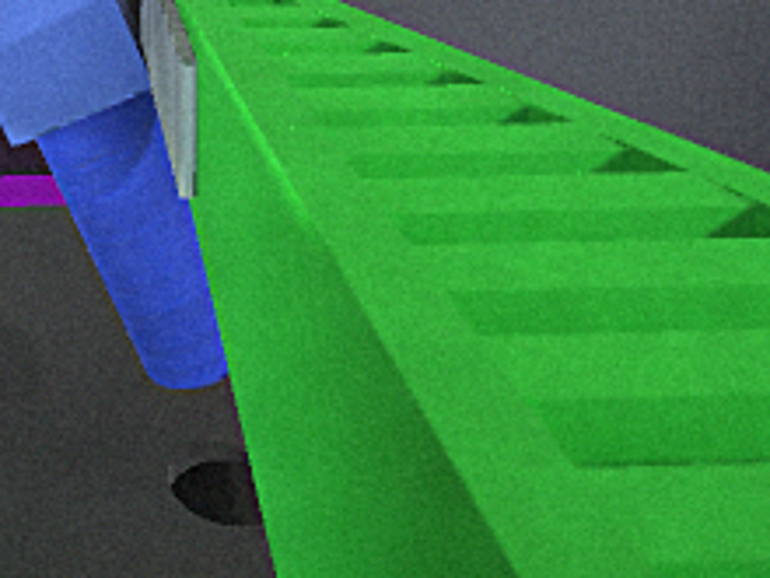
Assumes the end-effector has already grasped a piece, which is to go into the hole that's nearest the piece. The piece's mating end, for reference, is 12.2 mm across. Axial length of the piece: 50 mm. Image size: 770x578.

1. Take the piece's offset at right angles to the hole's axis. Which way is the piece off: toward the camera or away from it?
Away from the camera, 1.6 mm.
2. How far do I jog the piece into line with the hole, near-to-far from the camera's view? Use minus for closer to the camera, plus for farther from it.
-1.6 mm
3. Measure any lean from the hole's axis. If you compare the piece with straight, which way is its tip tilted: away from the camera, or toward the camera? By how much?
Away from the camera, 5 degrees
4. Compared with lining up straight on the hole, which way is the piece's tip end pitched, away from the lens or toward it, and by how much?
Away from the lens, 5°
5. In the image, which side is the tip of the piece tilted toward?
Right
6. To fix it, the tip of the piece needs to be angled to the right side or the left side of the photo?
It needs to be angled to the left side.
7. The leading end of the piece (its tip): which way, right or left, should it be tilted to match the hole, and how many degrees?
Left, 23°
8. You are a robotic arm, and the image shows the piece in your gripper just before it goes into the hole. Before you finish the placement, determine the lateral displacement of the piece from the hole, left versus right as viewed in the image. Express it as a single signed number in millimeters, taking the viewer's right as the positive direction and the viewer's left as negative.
-2.9 mm
